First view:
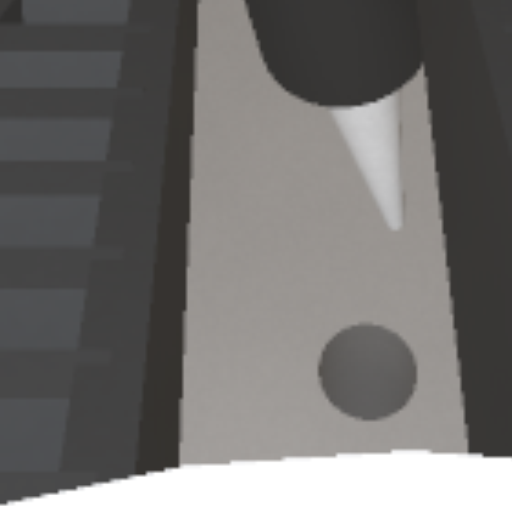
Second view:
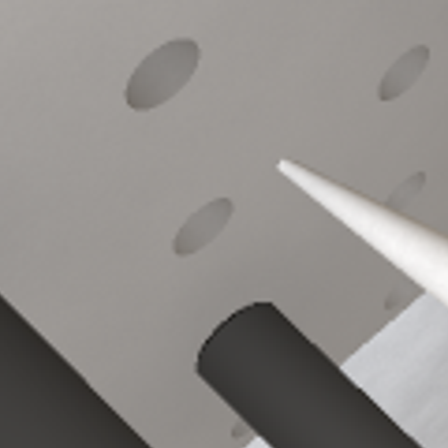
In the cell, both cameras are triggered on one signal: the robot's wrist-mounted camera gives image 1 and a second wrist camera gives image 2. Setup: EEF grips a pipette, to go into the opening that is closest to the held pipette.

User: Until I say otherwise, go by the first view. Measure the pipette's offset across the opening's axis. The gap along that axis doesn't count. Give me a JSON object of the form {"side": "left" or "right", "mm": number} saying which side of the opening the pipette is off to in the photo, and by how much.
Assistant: {"side": "right", "mm": 1}

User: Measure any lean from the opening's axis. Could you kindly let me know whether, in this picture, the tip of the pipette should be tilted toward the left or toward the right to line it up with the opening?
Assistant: The tip should be tilted toward the left.

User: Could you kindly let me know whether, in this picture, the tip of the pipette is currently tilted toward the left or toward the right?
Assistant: The tip is tilted toward the right.

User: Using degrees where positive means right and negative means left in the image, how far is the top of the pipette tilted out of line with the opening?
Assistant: -10.0°

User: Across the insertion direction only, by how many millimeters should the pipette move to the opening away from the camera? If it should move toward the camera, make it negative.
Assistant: -10 mm

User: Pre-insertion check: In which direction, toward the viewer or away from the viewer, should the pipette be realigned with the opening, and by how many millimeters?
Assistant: Toward the viewer, 10 mm

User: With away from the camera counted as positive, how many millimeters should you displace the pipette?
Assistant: -10 mm
